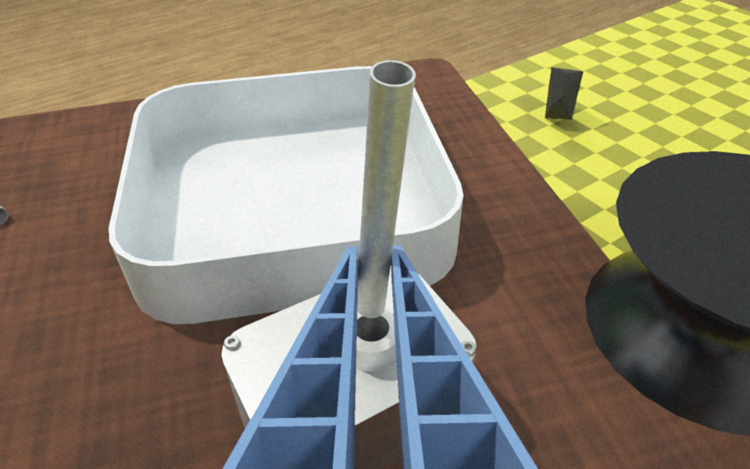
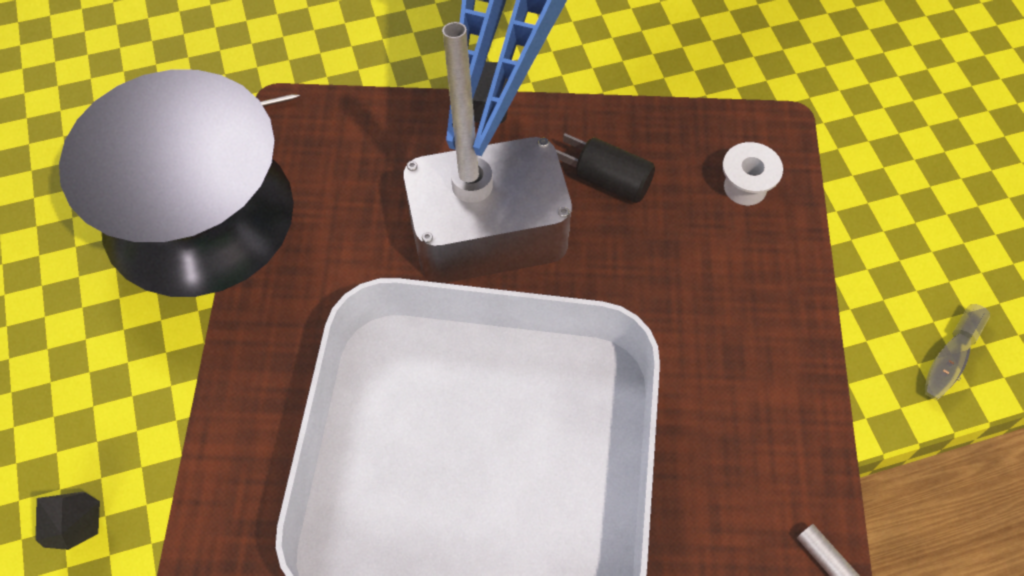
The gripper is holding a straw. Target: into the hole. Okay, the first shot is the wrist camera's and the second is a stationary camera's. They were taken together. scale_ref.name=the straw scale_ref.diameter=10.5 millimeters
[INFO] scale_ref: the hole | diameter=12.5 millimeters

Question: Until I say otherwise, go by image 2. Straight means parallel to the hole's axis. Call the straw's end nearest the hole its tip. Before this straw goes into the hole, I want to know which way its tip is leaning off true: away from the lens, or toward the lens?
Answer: Toward the lens

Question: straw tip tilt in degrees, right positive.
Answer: 2

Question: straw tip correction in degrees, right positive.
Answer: -2

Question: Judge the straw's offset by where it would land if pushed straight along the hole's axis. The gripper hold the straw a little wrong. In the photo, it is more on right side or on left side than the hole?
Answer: Left side

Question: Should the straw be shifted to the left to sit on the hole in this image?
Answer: No

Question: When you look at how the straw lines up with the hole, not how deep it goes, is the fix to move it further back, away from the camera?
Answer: Yes

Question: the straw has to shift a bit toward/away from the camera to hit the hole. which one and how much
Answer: away, 4.7 mm

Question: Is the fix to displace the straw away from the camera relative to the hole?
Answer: Yes
